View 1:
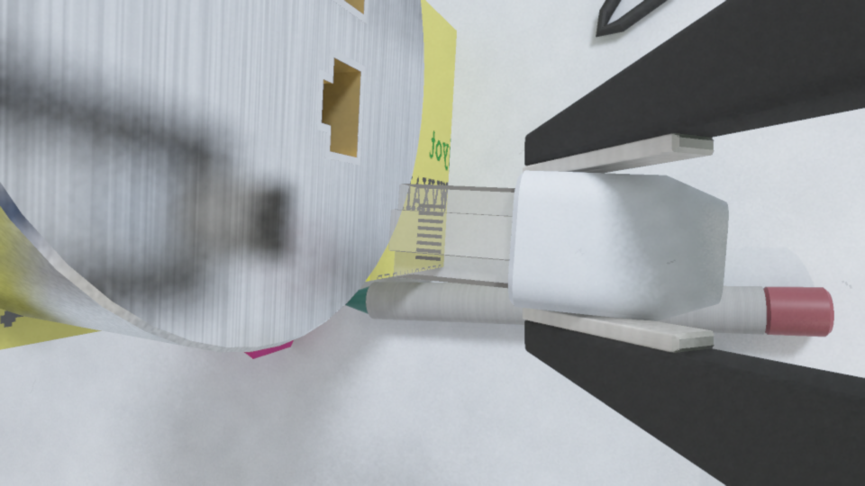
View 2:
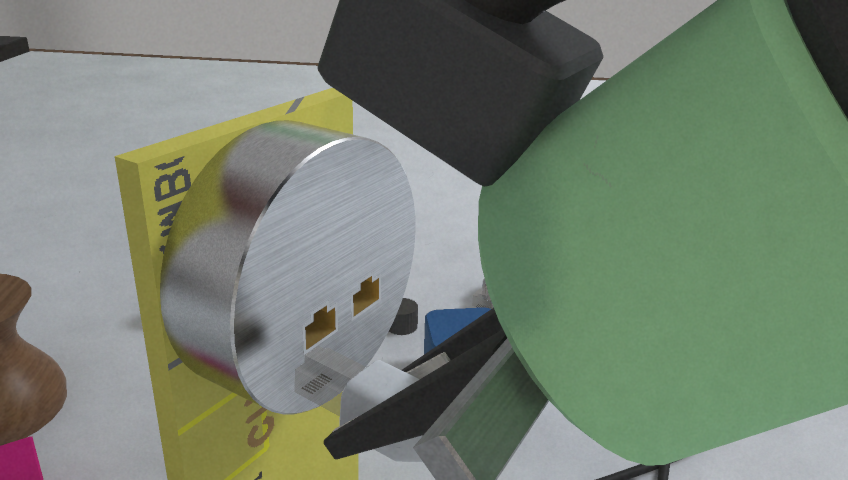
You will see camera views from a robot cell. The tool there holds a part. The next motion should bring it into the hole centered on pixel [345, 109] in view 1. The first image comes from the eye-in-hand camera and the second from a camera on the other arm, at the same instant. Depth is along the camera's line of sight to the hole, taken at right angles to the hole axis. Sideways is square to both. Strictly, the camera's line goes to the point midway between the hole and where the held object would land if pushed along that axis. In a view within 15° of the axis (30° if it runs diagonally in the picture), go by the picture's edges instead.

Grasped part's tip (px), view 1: (405, 230)
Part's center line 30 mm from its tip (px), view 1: (654, 248)
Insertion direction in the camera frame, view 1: [-0.92, -0.07, 0.38]
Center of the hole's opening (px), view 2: (320, 328)
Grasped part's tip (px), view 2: (310, 368)
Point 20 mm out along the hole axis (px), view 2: (382, 353)
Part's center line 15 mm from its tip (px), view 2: (359, 394)
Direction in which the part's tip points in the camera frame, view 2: [-0.83, -0.32, 0.45]
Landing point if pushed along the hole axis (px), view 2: (279, 355)
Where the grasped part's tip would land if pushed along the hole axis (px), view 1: (338, 226)
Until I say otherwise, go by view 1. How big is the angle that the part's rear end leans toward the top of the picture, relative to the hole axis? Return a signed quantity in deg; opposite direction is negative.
-1
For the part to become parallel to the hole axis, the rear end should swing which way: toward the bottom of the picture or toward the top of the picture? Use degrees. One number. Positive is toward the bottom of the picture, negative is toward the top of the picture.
-1
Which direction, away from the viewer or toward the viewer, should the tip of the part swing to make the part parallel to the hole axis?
Away
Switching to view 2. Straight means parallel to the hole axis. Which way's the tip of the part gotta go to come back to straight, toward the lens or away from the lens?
Away
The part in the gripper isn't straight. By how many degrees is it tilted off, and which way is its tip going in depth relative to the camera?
2°, tip toward the camera
